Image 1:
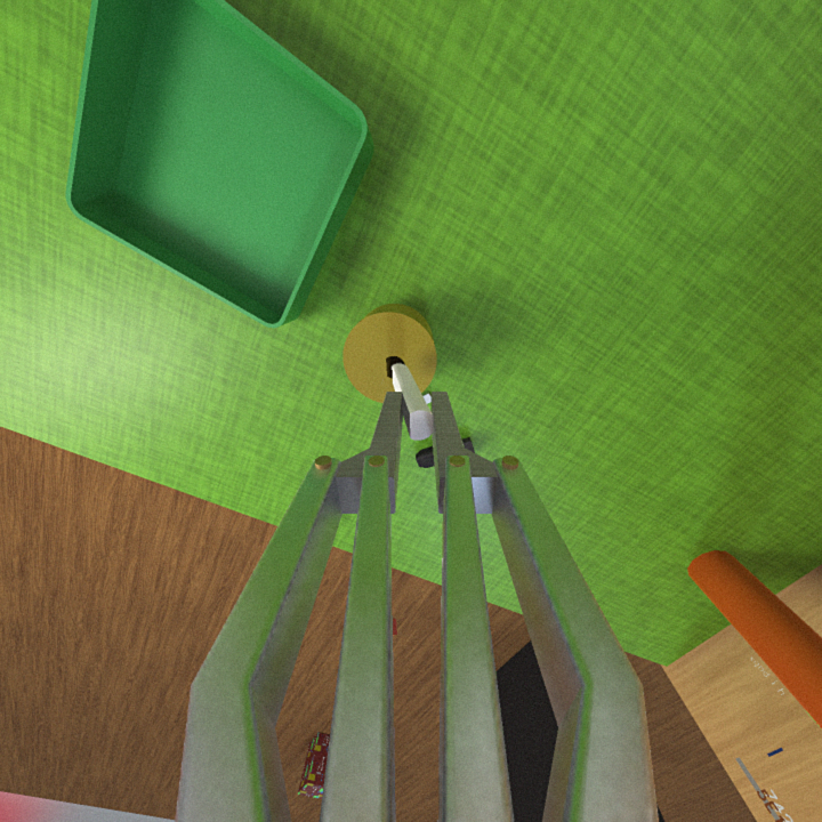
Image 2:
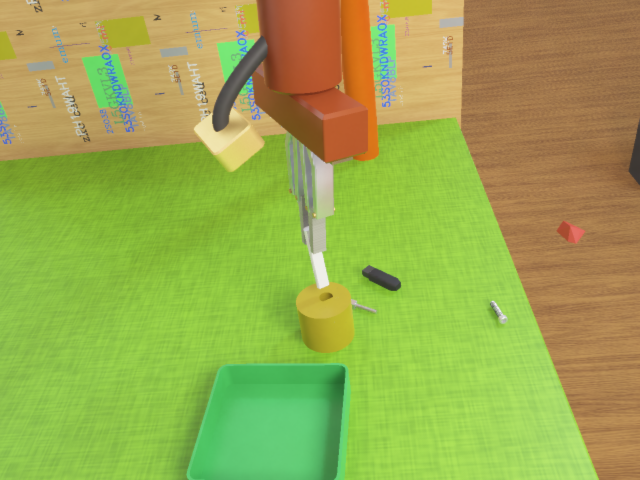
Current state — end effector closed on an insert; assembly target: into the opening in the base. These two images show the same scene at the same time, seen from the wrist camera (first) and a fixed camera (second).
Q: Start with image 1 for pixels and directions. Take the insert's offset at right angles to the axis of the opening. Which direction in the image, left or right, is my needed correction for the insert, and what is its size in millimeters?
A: Left, 3.8 mm

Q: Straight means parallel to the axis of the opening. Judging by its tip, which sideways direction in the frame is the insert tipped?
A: Left

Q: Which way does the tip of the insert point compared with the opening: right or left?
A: Left

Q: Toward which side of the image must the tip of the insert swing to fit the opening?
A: Right

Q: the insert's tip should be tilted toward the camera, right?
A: yes

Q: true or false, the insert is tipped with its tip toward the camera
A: false

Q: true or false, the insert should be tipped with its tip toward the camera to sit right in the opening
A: true
